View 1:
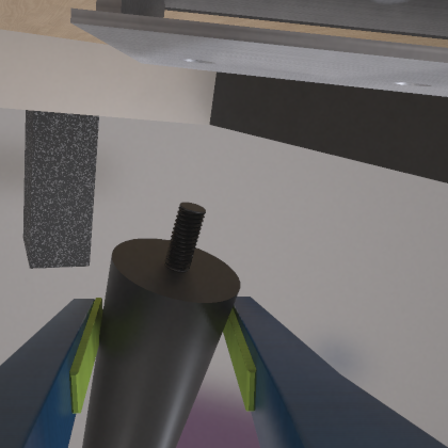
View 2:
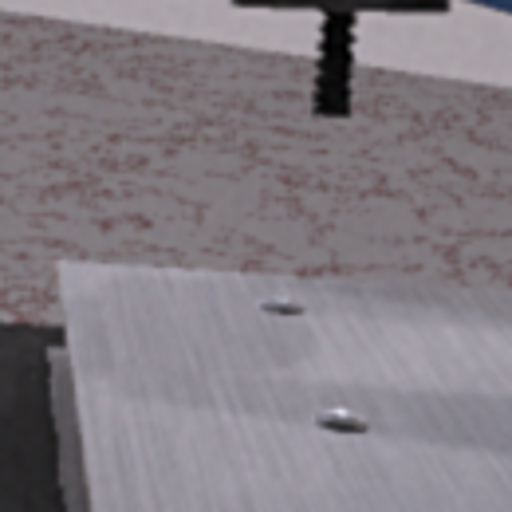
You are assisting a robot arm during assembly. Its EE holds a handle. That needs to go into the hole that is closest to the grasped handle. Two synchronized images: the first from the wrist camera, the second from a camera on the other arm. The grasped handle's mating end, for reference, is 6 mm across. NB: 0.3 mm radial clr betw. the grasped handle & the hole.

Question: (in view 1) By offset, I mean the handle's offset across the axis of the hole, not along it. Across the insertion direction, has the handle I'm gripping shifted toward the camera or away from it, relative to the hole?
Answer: It has shifted toward the camera.
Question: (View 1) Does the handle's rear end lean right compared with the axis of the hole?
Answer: no
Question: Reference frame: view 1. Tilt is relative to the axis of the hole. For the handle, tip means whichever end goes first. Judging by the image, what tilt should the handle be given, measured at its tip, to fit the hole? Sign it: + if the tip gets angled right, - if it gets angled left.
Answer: -8°
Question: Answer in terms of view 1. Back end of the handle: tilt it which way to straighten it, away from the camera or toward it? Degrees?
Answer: Toward the camera, 3°
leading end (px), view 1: [193, 206]
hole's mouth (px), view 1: [197, 61]
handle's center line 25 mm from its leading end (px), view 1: [165, 307]
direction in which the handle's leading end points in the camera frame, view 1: [0.23, -0.91, -0.33]
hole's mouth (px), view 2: [282, 306]
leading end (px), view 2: [331, 115]
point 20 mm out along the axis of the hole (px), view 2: [302, 172]
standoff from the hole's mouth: 28.9 mm
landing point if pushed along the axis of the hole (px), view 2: [300, 313]
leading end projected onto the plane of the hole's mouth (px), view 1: [211, 62]
